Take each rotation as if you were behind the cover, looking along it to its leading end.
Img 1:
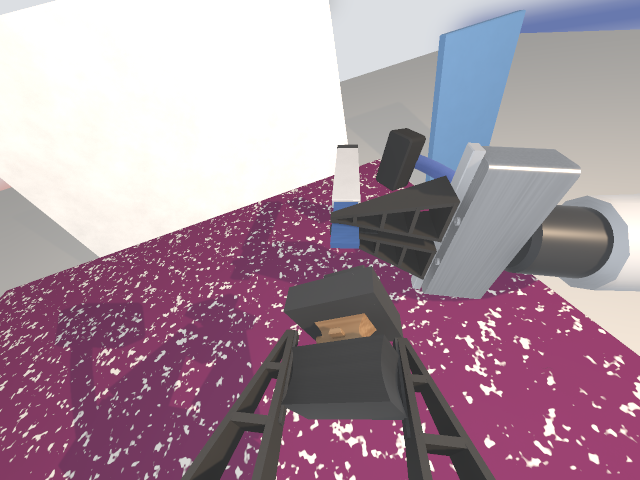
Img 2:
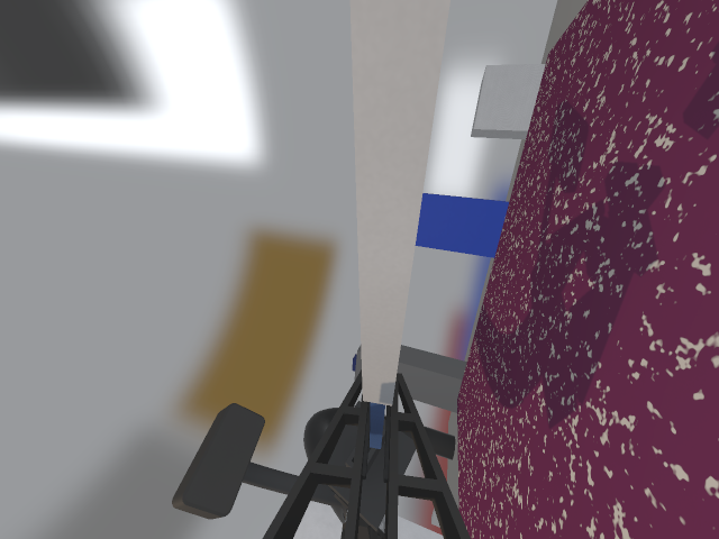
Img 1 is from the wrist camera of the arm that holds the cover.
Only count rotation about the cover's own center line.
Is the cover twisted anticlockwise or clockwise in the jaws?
anticlockwise
